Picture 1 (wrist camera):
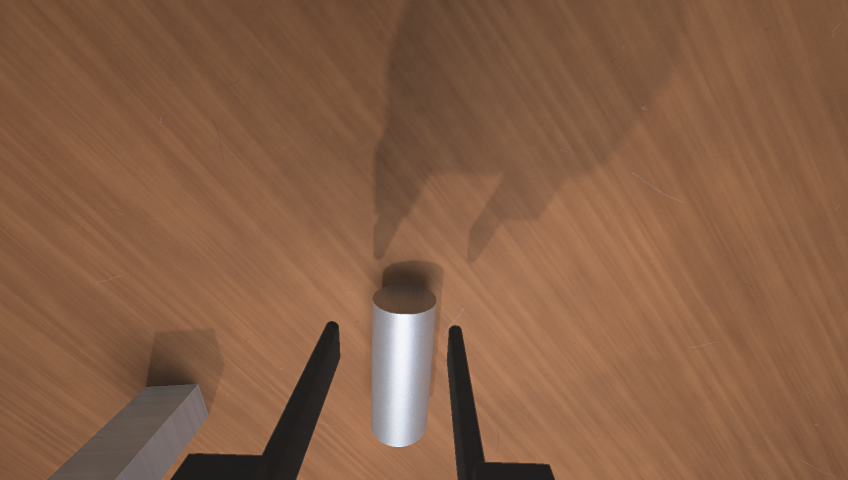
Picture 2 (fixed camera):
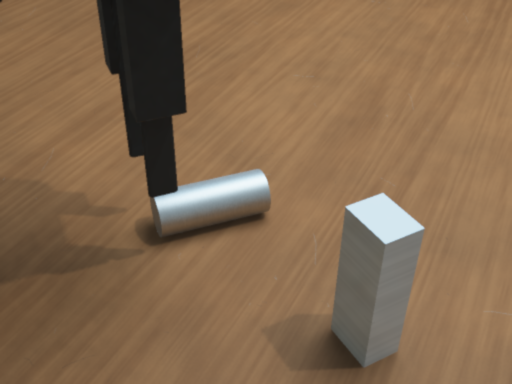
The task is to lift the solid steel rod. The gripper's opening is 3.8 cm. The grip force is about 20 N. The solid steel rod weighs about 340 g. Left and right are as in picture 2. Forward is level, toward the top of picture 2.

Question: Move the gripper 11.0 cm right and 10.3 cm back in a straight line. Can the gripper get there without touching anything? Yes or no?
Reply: No
